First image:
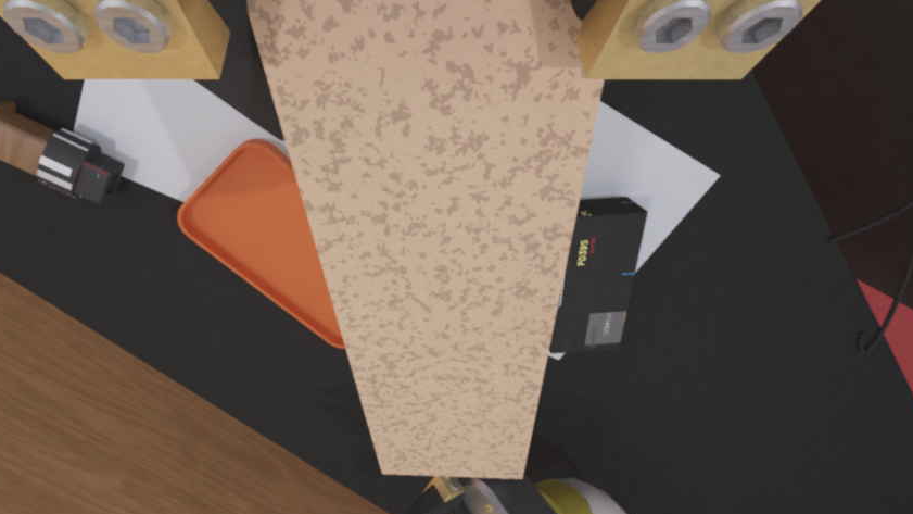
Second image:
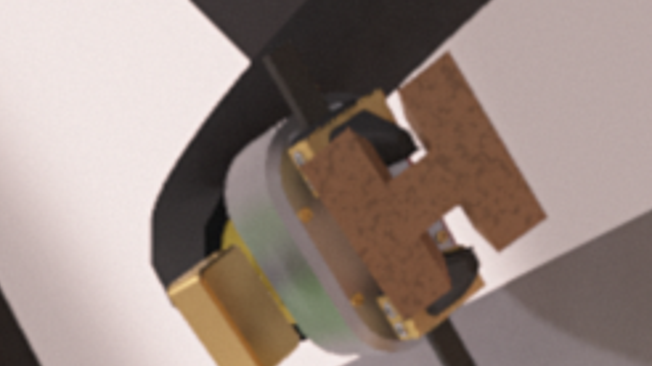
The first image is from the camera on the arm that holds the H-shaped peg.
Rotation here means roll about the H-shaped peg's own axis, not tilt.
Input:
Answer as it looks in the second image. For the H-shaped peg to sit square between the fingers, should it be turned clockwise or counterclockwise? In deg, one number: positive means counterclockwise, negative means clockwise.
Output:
-4
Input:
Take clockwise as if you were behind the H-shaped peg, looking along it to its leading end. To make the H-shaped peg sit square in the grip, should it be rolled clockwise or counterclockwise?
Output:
Counterclockwise
